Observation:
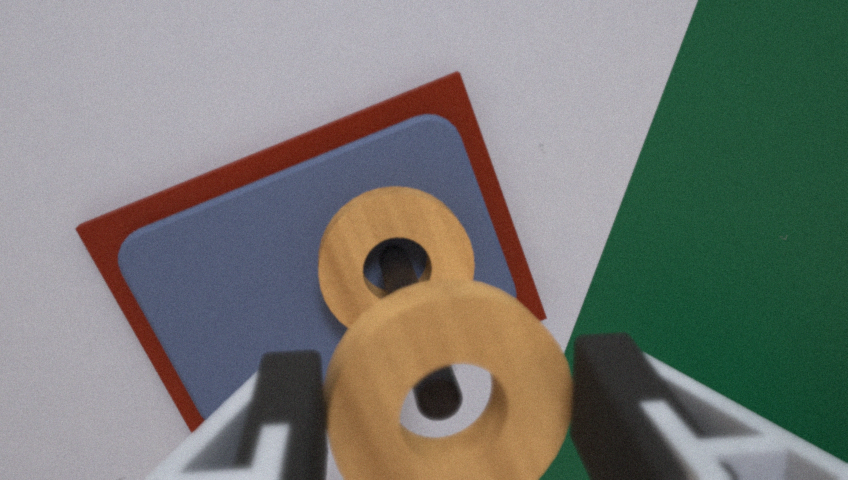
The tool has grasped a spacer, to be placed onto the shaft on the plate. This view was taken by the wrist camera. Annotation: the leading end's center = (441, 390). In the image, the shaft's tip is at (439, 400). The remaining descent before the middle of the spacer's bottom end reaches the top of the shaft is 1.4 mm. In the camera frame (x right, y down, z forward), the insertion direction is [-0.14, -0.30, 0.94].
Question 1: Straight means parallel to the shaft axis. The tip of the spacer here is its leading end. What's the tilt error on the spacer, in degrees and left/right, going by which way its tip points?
5.0° left
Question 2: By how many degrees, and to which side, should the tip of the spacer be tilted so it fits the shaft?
5.0° to the right
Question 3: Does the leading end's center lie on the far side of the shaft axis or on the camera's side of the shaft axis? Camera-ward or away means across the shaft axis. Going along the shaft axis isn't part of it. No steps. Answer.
Camera's side
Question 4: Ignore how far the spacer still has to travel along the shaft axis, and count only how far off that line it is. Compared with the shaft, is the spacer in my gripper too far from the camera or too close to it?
It's too close to the camera.
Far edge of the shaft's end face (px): (445, 419)
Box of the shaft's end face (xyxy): [416, 379, 462, 420]
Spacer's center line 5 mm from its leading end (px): (451, 408)
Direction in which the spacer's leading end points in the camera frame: [-0.22, -0.27, 0.94]
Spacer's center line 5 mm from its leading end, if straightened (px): (447, 410)
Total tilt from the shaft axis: 5.0 deg
